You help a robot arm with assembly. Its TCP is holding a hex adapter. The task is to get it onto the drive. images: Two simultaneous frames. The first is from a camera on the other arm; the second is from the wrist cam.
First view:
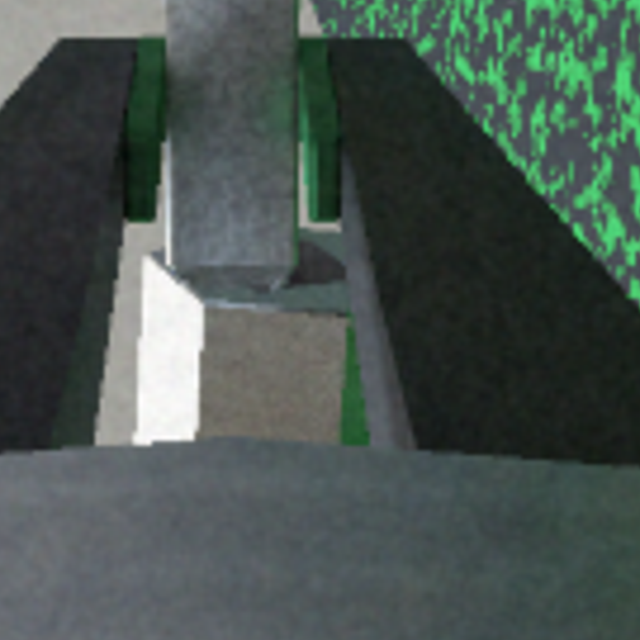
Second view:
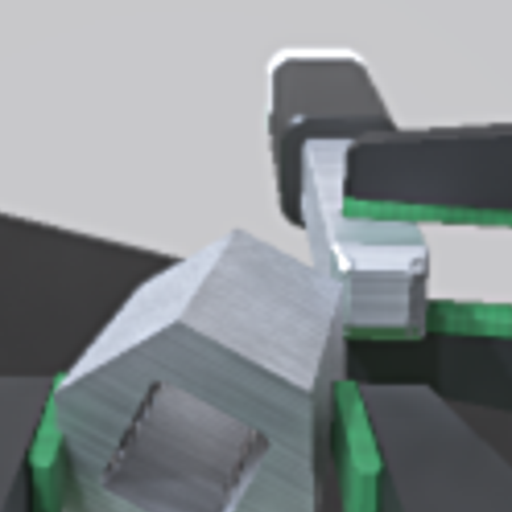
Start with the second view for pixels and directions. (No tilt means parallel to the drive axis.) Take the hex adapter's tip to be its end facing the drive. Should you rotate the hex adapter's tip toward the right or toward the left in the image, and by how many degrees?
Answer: Toward the left, 7°
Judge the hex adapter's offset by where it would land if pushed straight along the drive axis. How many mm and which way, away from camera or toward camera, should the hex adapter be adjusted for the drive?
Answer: 1.2 mm toward the camera.
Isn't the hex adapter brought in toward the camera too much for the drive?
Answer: No
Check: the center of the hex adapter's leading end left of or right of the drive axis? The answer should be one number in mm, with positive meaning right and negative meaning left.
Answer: -13.4
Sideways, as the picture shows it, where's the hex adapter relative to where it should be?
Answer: Too far left
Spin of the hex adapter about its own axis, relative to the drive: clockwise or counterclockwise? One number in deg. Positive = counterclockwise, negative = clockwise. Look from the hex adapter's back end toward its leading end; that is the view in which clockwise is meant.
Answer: -26
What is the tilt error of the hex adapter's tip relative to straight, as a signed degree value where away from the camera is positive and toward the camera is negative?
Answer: +5°
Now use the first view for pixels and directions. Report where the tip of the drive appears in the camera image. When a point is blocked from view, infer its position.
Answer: (232, 278)
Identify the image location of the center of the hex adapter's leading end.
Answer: (281, 264)
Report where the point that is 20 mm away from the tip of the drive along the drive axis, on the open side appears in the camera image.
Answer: (232, 542)
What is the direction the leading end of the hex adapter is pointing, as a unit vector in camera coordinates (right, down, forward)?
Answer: [0.06, -0.97, -0.24]
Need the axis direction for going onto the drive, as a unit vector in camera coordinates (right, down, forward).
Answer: [0.00, -0.99, -0.10]
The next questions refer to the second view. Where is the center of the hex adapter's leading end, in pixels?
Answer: (243, 340)
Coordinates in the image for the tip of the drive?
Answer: (379, 298)
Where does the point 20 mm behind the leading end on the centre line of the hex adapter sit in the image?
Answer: (214, 400)
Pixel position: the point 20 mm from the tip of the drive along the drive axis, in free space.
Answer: (401, 367)
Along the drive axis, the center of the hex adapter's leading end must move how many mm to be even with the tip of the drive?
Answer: 1.7 mm
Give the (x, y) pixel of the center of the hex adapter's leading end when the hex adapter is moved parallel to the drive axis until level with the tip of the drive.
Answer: (243, 334)
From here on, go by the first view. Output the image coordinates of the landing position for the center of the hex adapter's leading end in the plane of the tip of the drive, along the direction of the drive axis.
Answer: (281, 242)
